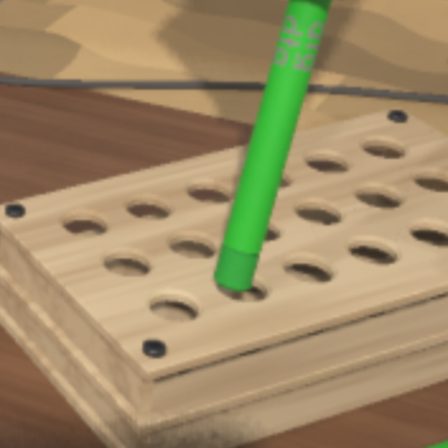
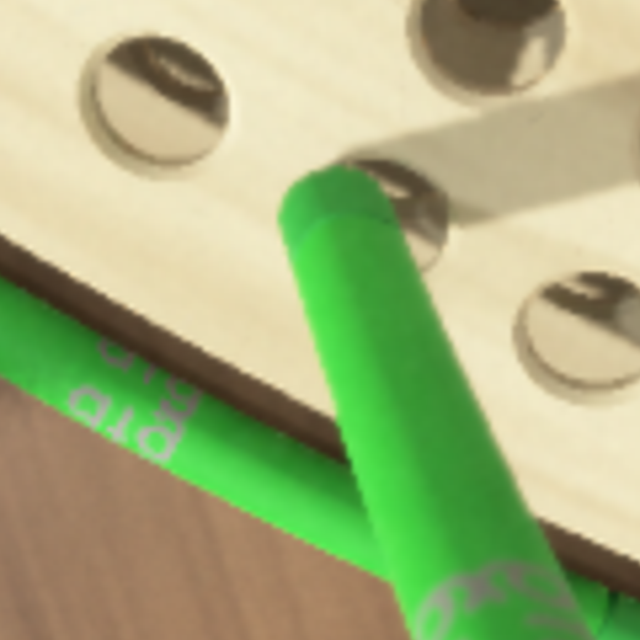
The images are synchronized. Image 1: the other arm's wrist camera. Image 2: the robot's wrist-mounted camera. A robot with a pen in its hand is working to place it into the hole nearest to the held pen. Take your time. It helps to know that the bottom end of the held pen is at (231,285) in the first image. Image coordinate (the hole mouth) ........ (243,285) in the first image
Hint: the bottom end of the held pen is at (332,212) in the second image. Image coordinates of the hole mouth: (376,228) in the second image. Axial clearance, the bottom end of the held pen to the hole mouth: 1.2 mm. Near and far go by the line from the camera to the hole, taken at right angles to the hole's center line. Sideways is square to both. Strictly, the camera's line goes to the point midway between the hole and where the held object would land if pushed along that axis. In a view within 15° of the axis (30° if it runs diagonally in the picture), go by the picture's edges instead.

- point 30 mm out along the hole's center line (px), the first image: (259,180)
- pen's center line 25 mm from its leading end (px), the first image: (257,189)
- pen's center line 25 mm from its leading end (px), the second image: (389,363)
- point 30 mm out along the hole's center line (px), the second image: (320,414)
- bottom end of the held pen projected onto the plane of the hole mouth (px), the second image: (335,206)
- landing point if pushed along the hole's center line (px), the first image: (230,289)

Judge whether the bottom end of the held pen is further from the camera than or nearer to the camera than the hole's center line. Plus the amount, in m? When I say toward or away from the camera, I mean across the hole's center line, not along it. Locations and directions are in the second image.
0.0006 m nearer

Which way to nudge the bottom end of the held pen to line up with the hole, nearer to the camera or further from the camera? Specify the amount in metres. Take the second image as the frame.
0.0006 m further

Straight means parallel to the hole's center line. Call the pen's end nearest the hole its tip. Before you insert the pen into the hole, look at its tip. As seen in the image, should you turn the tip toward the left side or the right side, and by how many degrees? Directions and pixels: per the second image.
The right side, 16 degrees

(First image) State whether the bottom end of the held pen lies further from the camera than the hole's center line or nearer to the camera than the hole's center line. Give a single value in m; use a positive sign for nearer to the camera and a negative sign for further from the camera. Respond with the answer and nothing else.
+0.0025
